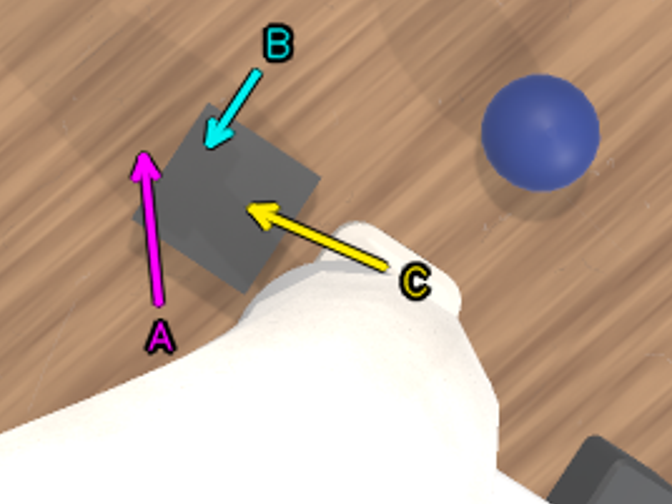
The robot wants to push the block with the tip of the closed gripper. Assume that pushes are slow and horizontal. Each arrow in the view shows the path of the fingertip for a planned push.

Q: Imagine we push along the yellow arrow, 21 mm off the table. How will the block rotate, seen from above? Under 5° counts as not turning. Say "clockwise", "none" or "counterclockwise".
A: none
